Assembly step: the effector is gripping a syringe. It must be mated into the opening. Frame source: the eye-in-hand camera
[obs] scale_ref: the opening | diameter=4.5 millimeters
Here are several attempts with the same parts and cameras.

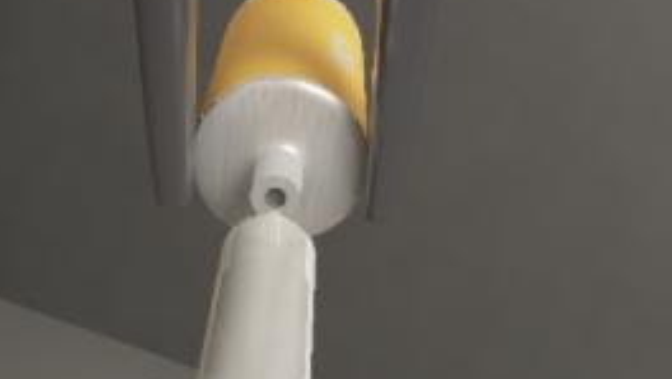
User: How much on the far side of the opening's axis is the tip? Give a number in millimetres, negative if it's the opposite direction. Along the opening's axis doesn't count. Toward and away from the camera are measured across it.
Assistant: 0.0
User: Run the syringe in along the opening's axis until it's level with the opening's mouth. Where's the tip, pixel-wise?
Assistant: [275, 197]
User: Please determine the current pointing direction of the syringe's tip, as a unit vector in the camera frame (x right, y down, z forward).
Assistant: [0.06, -0.31, 0.95]

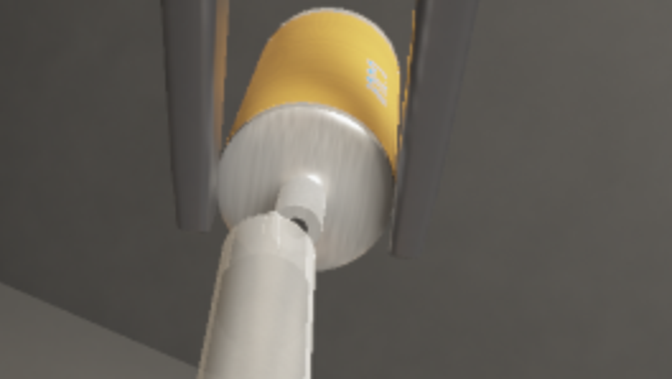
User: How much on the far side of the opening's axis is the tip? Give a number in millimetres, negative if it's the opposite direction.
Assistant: -2.8
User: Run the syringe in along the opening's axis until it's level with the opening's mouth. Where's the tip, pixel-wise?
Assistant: [275, 209]
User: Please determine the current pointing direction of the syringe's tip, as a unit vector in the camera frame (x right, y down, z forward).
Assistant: [0.06, -0.31, 0.95]

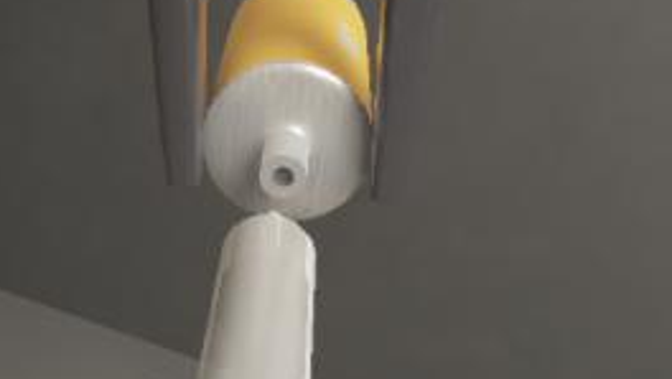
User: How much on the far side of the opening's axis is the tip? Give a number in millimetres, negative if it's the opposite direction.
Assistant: +0.6
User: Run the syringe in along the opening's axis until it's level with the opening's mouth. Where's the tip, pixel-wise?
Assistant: [277, 179]
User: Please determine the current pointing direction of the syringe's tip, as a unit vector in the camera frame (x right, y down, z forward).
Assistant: [0.06, -0.31, 0.95]

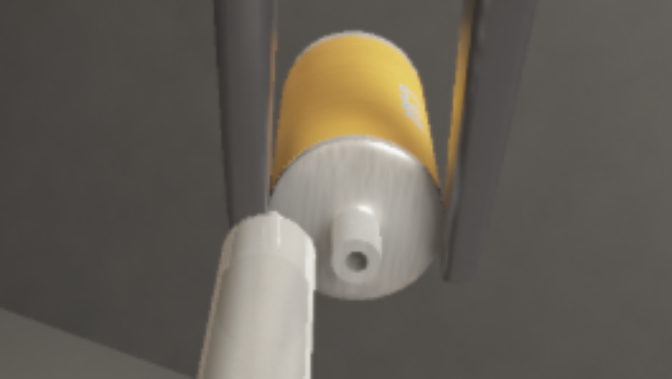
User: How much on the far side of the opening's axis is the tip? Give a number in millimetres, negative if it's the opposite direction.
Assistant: -11.5
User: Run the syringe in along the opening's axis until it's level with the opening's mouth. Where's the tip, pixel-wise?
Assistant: [274, 204]
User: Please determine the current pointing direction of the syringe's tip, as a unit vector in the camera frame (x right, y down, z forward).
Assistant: [0.06, -0.31, 0.95]

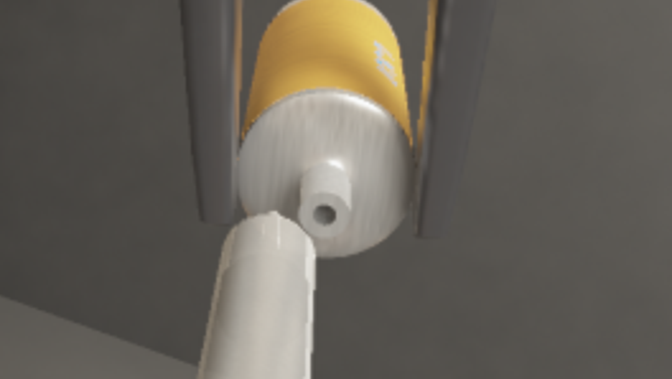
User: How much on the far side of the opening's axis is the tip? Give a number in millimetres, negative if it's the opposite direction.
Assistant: -0.1
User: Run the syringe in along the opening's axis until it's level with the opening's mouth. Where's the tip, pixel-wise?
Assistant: [273, 210]
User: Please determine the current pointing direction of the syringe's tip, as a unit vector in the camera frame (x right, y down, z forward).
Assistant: [0.06, -0.31, 0.95]

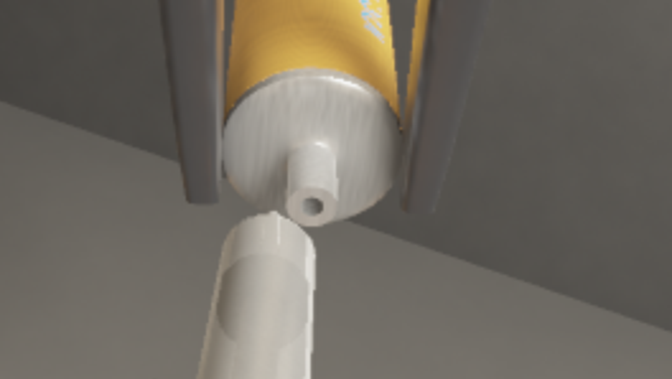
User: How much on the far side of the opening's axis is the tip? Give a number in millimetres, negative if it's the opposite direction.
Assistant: +0.9
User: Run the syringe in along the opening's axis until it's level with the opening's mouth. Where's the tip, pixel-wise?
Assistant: [273, 209]
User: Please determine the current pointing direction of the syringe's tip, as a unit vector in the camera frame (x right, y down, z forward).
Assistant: [0.06, -0.31, 0.95]

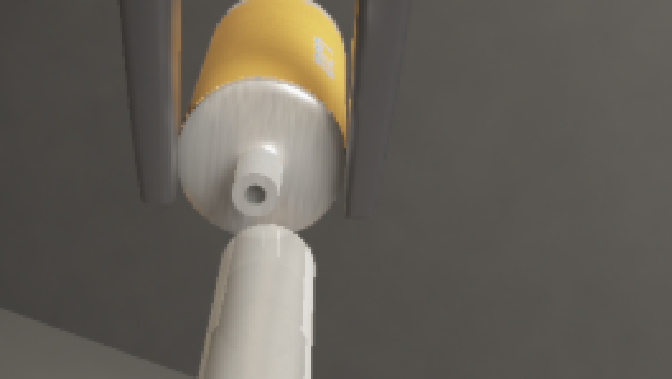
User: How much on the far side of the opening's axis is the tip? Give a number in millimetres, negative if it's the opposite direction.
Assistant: -0.8
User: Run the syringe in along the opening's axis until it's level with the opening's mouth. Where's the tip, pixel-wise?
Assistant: [276, 194]
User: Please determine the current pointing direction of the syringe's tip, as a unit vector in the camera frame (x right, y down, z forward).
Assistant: [0.06, -0.27, 0.96]

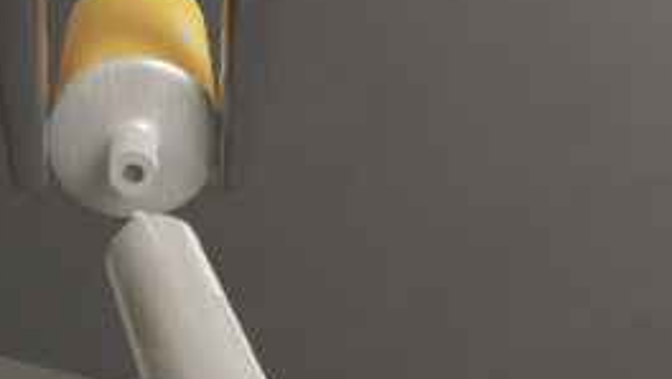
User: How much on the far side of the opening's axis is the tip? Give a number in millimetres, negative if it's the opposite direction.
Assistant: +1.1
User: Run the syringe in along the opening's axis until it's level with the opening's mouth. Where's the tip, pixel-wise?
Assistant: [137, 178]
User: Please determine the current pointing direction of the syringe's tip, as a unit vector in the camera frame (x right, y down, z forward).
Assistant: [-0.27, -0.31, 0.91]
